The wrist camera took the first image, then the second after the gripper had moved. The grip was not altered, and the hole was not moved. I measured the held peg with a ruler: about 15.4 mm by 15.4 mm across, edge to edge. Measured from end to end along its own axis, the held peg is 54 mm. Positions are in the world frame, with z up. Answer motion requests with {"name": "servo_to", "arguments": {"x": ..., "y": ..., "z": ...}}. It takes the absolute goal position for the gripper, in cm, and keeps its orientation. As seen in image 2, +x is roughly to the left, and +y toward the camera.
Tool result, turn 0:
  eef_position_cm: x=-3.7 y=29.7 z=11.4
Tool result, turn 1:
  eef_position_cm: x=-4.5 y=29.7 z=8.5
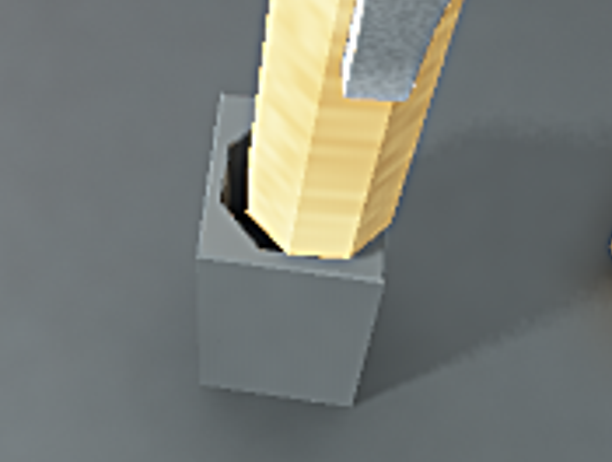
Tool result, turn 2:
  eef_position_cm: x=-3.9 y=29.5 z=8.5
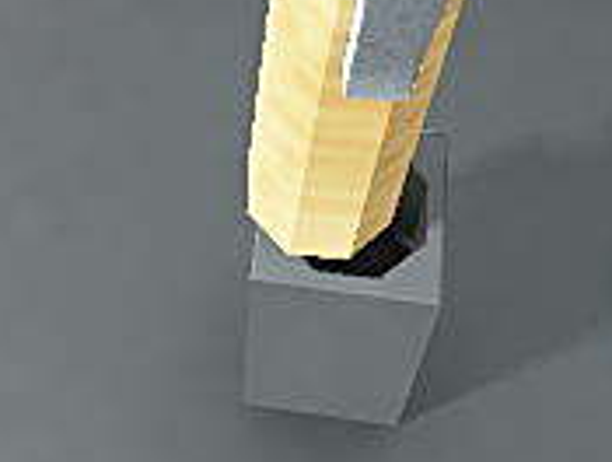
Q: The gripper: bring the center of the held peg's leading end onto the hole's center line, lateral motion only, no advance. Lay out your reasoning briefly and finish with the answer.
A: Now at x=-3.9 y=29.5 z=8.5
Move by x=-0.4 y=0.0 z=0.0
x: -3.9 - 0.4 = -4.3
y: 29.5 + 0.0 = 29.5
z: 8.5 + 0.0 = 8.5
So: {"name": "servo_to", "arguments": {"x": -4.3, "y": 29.5, "z": 8.5}}

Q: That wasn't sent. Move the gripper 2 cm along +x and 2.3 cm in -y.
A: {"name": "servo_to", "arguments": {"x": -1.9, "y": 27.2, "z": 8.5}}

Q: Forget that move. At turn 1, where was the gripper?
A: x=-4.5 y=29.7 z=8.5
